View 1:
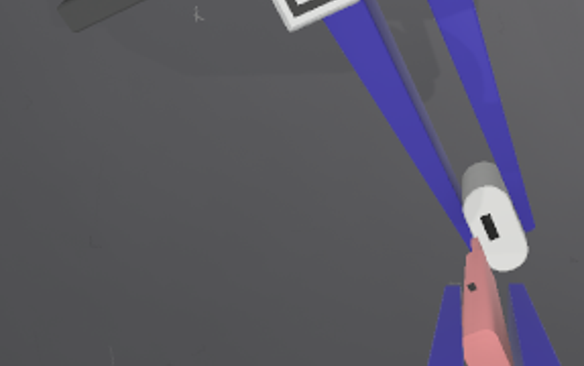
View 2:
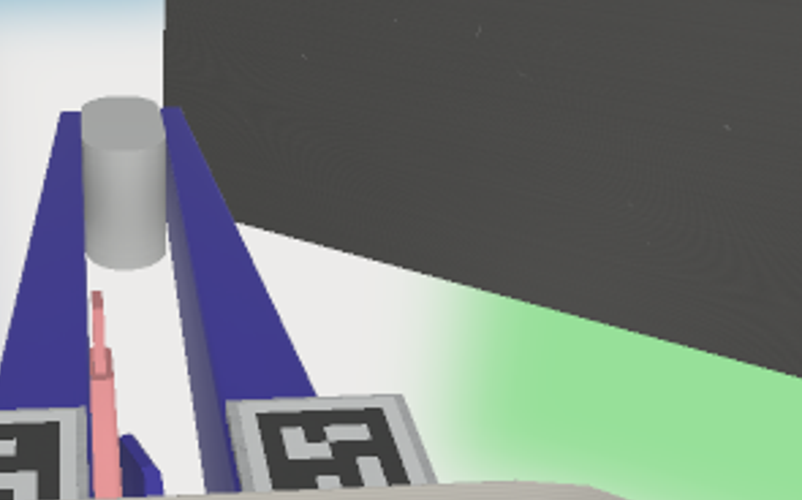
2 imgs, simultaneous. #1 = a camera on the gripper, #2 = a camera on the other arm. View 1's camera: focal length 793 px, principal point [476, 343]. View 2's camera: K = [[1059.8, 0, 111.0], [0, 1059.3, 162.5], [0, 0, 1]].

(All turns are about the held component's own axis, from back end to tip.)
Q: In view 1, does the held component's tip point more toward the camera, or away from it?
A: Away
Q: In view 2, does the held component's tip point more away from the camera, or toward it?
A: Toward
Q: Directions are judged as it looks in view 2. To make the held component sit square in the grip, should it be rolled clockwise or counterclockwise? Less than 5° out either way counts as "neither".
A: Counterclockwise
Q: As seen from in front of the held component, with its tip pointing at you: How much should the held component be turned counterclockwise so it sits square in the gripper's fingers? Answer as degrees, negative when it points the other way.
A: 20
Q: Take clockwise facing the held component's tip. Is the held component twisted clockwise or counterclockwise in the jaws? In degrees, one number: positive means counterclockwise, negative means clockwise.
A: -20
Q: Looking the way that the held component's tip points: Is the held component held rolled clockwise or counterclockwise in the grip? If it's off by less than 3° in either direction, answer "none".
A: Counterclockwise
